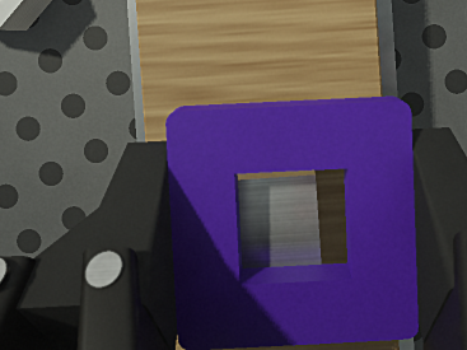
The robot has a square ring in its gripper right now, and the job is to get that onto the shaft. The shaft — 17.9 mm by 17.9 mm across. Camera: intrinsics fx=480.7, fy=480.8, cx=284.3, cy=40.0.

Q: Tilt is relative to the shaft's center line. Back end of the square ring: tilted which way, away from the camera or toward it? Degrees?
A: Away from the camera, 2°
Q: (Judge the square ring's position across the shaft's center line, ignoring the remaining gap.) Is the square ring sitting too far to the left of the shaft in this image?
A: No
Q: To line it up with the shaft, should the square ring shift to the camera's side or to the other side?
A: the other side
